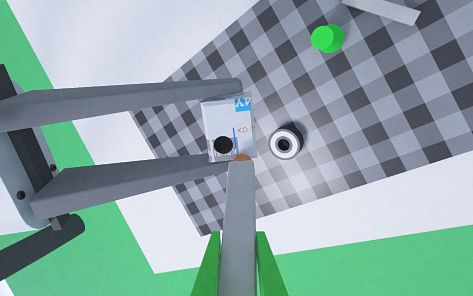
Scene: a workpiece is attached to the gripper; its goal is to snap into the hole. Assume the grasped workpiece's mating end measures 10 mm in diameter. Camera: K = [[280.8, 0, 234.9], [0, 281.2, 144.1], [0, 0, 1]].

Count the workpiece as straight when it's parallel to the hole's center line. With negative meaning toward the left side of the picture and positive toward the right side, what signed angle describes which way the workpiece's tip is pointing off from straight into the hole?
+2°
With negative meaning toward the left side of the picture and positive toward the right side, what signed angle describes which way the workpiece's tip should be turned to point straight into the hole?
-2°
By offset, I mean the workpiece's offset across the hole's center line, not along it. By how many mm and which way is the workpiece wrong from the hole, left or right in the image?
11 mm right
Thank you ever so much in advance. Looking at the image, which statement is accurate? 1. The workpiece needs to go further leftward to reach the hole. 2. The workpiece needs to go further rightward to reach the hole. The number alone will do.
1
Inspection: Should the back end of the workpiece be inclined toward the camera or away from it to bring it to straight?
The back end should be inclined 15° toward the camera.
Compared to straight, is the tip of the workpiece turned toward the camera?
Yes
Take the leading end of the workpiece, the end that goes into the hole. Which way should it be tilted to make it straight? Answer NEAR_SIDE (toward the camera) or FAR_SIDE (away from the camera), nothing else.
FAR_SIDE
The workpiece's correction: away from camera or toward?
Toward the camera.
